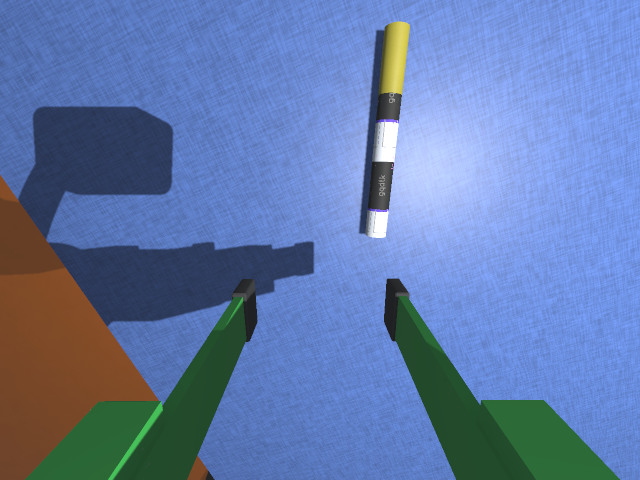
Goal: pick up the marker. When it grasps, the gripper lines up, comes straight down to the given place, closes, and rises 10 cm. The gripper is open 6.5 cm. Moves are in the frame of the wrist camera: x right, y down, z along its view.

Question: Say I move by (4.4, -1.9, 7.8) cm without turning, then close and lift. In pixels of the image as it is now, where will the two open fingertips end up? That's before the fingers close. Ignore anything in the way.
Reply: (334, 255) and (416, 254)

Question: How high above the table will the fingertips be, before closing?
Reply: 1.1 cm

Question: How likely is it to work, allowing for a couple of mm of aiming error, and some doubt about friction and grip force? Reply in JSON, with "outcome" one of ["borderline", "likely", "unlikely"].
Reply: {"outcome": "unlikely"}

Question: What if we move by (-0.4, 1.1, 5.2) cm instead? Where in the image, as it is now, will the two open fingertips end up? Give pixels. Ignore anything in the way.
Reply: (268, 300) and (361, 299)

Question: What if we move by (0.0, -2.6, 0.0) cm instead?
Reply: (256, 250) and (384, 249)

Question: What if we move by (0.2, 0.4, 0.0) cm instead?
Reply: (259, 309) and (388, 309)

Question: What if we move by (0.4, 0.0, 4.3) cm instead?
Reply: (277, 286) and (375, 286)
